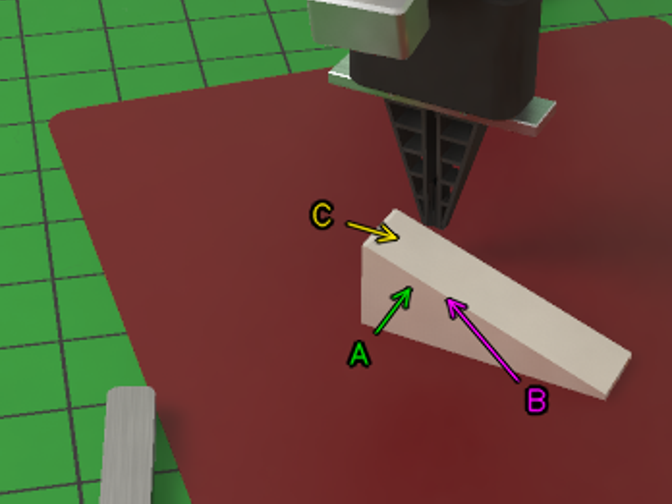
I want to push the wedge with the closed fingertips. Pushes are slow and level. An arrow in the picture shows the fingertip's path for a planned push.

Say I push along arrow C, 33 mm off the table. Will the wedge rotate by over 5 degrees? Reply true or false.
false
